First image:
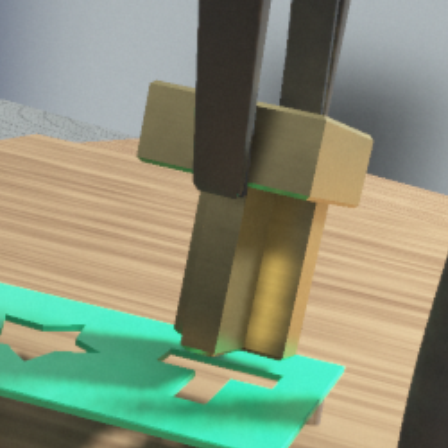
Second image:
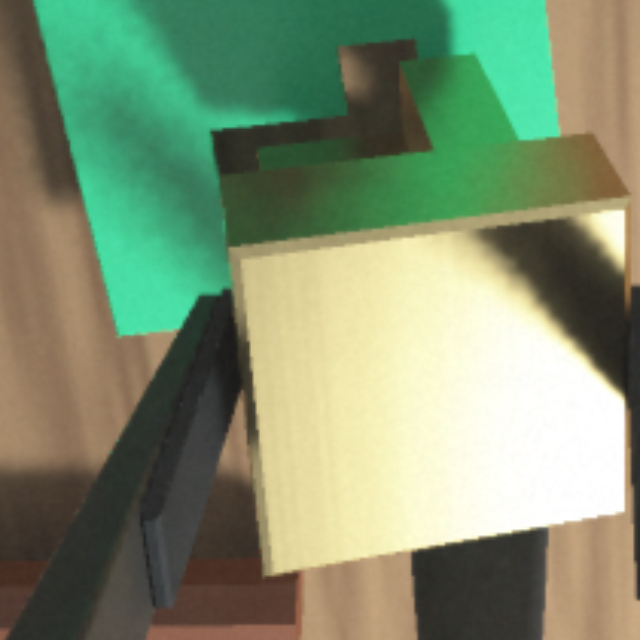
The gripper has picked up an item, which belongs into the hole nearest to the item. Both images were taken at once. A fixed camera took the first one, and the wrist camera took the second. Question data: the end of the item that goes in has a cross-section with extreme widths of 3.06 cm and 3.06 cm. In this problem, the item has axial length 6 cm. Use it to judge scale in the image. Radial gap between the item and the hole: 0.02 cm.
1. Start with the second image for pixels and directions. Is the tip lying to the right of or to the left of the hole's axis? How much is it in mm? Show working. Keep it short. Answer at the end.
Tip at (370, 160), hole at (321, 148)
Gap along the axis ≈ 5.9 mm
Pushed straight in, it lands at (372, 142)
Its miss has a component of 49.2 px right
Scale that way ≈ 7.07 px/mm
Offset = 49.2 / 7.07 = 7.0 mm
Final answer: right, 7.0 mm
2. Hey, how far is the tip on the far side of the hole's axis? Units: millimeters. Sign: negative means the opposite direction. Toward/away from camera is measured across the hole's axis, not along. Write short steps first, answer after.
The second image: tip at (370, 160), hole at (321, 148)
The first image: tip at (219, 349), hole at (207, 379)
Let g be the gap along the axis, d the offset away from the second image's camera, and s the offset to the right in the second image
s ≈ 7.0 mm
In the second image it looks 0.7 mm out along the axis: 0.45 g + 0.89 d - 0.03 s = 0.7
In the first image it looks 8.0 mm out along the axis: 0.93 g - 0.19 d + 0.31 s = 8.0
Solving: g = 5.9 mm, d = -1.9 mm
Final answer: -1.9
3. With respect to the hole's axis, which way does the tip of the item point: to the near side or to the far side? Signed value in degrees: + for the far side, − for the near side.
2
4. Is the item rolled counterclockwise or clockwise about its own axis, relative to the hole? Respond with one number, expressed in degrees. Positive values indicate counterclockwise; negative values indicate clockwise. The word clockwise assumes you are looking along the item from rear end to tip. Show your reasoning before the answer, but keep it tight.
Across its tip, its midline runs from (268, 172) to (468, 149)
Matched to the hole, that would run from (269, 180) to (468, 141)
So it's rolled about 5° clockwise
Final answer: -5
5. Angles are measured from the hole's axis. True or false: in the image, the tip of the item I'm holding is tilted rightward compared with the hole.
False
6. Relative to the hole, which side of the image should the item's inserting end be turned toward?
Right
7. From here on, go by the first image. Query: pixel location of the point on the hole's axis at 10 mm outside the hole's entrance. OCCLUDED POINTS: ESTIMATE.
(212, 341)
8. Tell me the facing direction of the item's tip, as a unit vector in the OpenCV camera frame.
[-0.22, 0.95, 0.21]
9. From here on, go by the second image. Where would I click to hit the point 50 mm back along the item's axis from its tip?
(431, 349)
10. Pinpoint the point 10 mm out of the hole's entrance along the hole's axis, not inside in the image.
(316, 180)
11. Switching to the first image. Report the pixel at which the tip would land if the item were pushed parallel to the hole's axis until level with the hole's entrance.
(216, 371)
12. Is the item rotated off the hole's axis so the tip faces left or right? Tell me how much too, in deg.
left, 4 degrees
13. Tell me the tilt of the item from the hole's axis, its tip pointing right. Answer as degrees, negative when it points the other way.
-4
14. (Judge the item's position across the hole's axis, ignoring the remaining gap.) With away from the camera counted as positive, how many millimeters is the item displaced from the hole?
7.0 mm
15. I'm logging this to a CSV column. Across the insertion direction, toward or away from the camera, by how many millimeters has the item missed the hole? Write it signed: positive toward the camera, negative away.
-7.0
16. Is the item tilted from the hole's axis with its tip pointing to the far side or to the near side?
near side
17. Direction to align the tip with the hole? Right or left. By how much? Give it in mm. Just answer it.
left, 2.0 mm
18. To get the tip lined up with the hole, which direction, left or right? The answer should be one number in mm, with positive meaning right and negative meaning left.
-2.0
